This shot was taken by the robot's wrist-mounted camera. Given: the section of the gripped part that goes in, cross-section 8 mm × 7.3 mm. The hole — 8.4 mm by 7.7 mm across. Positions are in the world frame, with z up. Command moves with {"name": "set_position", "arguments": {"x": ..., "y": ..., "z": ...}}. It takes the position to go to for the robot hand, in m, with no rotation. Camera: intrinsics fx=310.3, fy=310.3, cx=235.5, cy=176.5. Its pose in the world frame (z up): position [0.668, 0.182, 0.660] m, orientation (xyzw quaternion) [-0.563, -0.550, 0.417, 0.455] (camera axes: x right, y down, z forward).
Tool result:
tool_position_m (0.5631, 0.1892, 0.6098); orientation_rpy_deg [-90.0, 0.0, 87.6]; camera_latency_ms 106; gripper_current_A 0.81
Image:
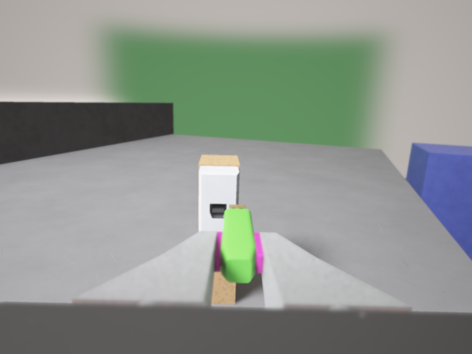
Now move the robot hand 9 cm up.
{"name": "set_position", "arguments": {"x": 0.5631, "y": 0.1892, "z": 0.6998}}
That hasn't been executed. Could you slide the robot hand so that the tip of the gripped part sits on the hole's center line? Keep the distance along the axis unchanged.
{"name": "set_position", "arguments": {"x": 0.5631, "y": 0.1801, "z": 0.6028}}
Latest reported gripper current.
0.81 A
